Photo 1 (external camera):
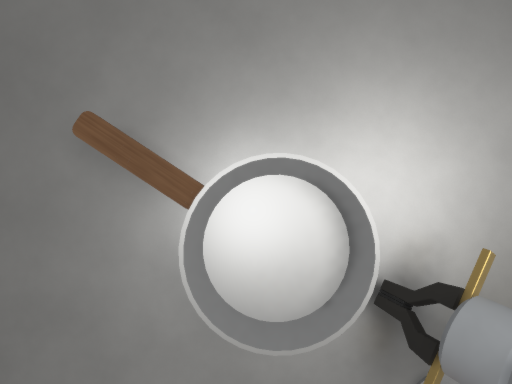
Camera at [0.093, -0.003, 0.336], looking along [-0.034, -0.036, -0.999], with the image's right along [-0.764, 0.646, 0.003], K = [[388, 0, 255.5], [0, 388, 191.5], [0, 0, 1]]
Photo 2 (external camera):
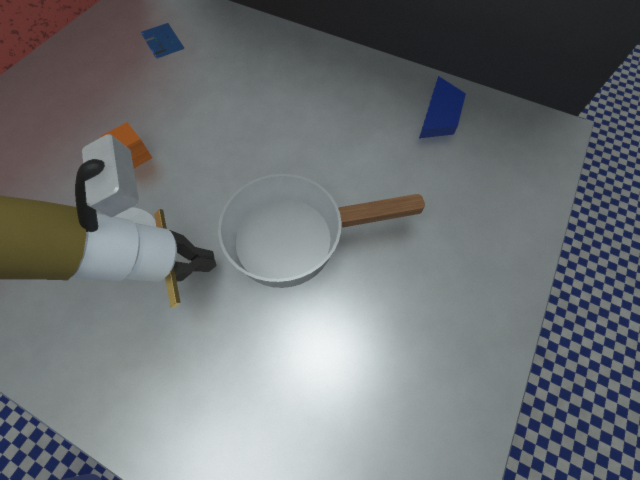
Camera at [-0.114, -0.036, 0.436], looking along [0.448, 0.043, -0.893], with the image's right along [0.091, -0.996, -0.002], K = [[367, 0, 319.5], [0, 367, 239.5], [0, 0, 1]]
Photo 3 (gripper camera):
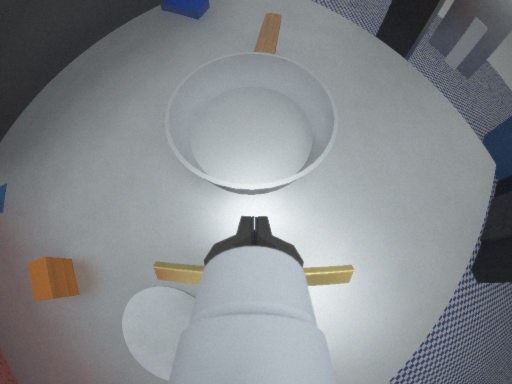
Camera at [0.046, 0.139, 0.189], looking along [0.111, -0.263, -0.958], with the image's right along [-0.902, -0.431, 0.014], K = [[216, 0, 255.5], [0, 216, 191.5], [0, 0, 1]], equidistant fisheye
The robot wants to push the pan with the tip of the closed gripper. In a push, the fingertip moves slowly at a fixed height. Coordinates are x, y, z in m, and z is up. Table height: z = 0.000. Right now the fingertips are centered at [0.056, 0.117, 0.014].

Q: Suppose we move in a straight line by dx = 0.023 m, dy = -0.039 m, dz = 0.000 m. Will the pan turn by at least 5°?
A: No.
